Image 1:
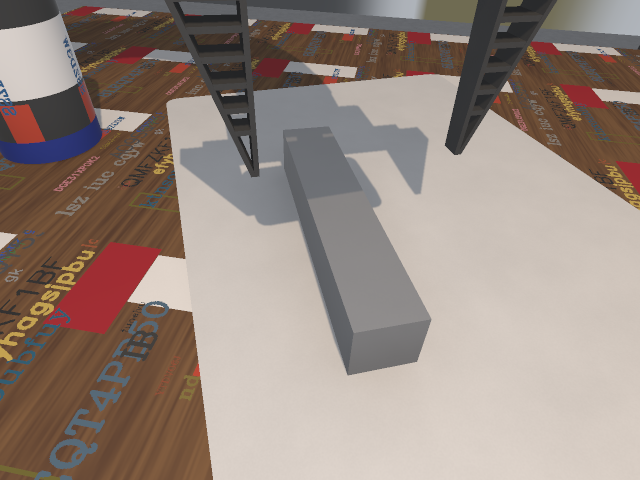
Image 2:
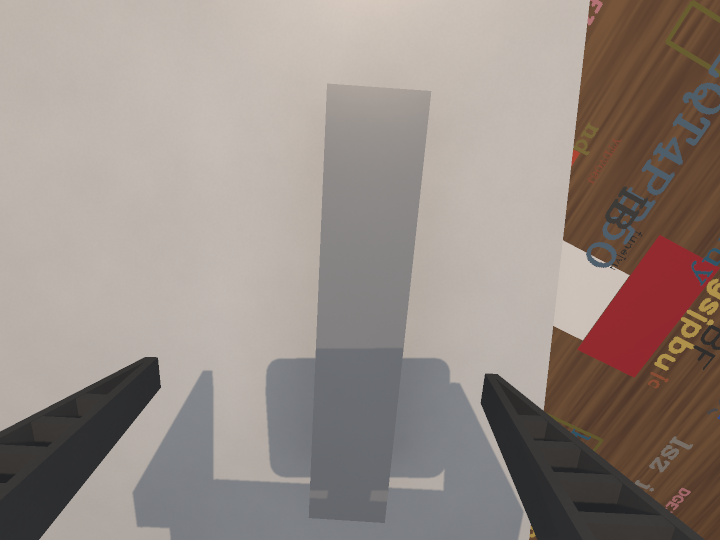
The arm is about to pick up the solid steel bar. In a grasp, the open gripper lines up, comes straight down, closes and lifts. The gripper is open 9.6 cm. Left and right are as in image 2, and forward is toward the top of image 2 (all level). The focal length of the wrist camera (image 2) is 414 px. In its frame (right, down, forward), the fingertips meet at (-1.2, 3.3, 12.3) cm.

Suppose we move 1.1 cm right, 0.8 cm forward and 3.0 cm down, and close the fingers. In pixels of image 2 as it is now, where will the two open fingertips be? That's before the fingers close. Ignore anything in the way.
(227, 310) and (493, 323)

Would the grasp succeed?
Yes.
